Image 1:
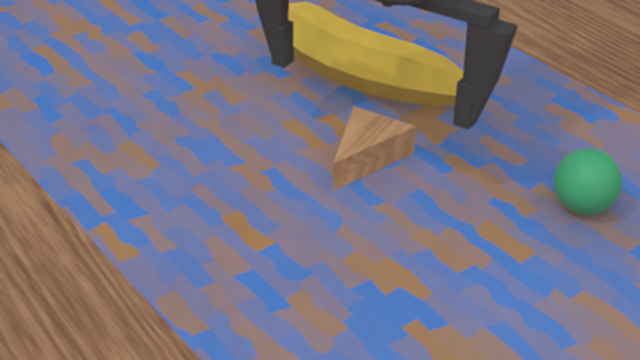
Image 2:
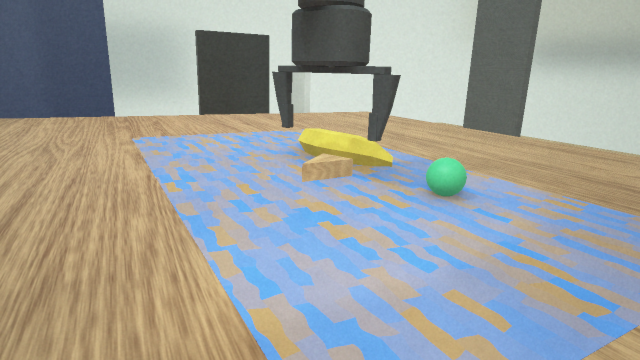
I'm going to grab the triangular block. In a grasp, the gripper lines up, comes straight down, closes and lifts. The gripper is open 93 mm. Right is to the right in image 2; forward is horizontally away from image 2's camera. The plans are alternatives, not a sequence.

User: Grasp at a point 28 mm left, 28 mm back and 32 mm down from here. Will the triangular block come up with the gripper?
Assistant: No.

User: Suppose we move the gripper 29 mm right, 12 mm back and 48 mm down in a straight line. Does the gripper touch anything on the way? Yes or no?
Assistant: Yes

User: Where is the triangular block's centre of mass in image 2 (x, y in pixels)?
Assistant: (326, 167)

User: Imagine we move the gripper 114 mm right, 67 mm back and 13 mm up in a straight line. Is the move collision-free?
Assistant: Yes

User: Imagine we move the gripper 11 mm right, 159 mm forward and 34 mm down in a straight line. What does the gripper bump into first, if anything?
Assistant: The banana

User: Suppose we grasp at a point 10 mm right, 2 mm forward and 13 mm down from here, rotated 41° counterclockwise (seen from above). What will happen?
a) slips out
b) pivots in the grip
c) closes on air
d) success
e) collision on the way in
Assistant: c

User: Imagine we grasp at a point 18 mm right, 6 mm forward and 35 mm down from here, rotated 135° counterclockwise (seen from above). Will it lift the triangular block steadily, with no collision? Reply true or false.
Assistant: false
